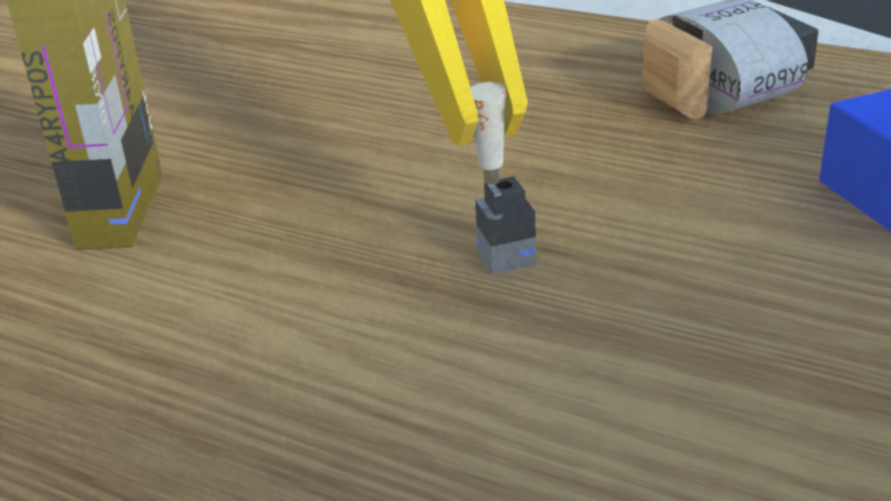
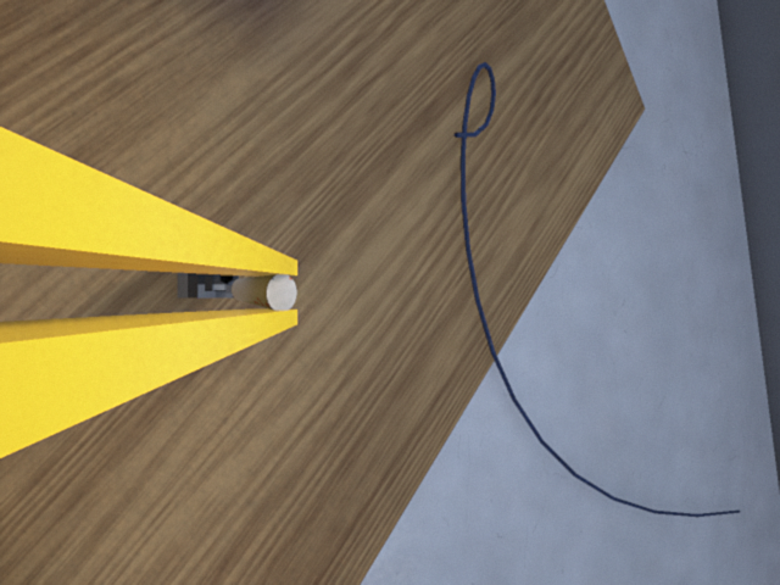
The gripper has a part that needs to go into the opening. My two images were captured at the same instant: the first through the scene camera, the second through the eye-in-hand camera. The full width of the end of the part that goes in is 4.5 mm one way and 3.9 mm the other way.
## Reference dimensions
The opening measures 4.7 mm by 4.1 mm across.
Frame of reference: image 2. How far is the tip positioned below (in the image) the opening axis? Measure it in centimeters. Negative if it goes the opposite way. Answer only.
+0.35
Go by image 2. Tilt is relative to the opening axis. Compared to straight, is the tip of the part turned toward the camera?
Yes
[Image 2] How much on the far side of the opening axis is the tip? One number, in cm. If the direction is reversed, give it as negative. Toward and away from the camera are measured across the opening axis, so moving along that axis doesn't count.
+0.03
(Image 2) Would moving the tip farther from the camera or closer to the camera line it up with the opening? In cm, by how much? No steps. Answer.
closer, 0.03 cm
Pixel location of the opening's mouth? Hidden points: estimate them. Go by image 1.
[504, 185]
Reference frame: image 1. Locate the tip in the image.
[492, 180]
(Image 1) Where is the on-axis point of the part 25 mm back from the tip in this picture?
[486, 96]
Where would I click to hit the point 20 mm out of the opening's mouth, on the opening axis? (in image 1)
[502, 116]
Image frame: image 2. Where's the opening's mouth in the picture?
[226, 276]
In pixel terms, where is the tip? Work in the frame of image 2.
[231, 288]
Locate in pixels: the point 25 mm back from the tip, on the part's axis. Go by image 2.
[279, 292]
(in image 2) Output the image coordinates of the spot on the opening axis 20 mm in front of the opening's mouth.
[259, 275]
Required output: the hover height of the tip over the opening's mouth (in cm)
0.24 cm
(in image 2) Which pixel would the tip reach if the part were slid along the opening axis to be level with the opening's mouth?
[228, 288]
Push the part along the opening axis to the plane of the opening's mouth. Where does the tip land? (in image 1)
[492, 188]
